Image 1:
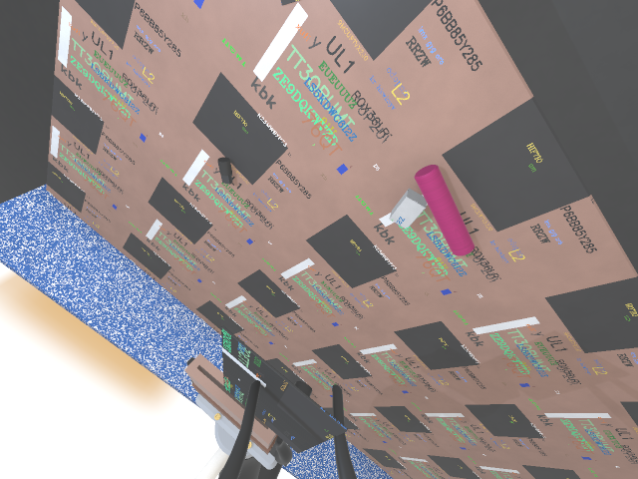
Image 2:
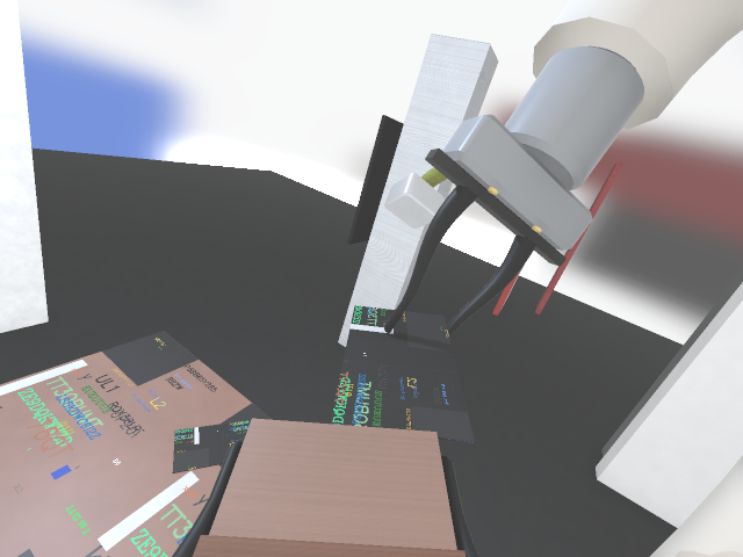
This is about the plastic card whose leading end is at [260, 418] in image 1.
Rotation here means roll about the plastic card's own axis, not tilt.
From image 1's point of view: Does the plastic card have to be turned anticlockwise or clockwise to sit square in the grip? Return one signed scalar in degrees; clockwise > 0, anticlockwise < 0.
-32

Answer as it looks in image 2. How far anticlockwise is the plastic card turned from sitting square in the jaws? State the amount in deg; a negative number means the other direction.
32

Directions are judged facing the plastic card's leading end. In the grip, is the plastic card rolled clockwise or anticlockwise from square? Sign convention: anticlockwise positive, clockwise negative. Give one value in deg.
32
